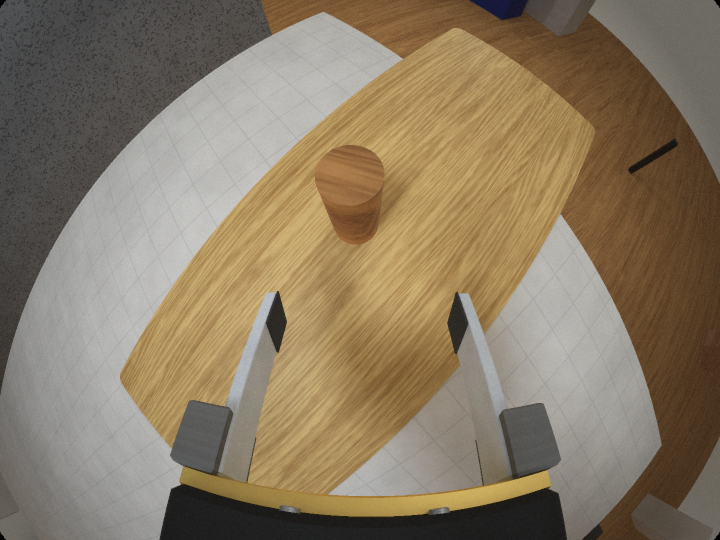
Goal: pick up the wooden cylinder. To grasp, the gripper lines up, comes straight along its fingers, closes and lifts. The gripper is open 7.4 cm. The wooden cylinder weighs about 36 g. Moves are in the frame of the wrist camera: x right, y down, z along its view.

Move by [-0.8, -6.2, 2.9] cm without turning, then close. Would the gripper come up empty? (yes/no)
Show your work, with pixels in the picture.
Open fingertips: [285, 189] and [418, 188]
Their height above the table: 4.9 cm
Way in: clear.
The fingers overlap it by 3.3 cm from their tips.
Width at the pads: 3.1 cm
Once gripped, the pads press on it head-on.
Weight: about 36 g
Center of mass: [353, 203]
The pads can hold that.
Answer: no

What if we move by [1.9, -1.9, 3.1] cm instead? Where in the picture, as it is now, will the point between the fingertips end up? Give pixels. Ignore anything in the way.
[401, 266]

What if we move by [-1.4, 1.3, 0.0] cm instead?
[334, 337]

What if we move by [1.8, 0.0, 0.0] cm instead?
[408, 308]

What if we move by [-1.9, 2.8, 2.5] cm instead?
[331, 354]
